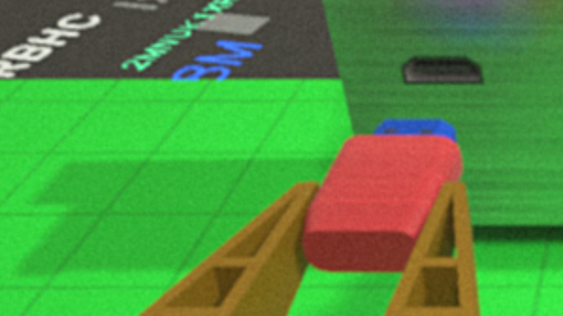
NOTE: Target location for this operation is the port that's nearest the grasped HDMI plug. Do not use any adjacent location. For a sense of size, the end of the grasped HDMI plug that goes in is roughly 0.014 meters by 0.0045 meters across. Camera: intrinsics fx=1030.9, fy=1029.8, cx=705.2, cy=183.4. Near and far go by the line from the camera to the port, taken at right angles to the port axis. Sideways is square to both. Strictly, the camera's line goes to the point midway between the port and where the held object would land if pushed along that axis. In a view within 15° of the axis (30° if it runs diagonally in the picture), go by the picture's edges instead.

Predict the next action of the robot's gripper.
It's lined up and straight, so push it straight in.
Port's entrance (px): [441, 70]
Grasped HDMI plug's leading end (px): [415, 129]
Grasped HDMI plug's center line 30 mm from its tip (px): [370, 231]
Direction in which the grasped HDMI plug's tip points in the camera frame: [0.00, -0.57, 0.82]
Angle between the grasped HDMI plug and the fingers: 0°
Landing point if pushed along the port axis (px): [441, 70]
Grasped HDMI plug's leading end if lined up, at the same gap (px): [415, 129]
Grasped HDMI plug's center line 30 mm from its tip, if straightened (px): [370, 231]
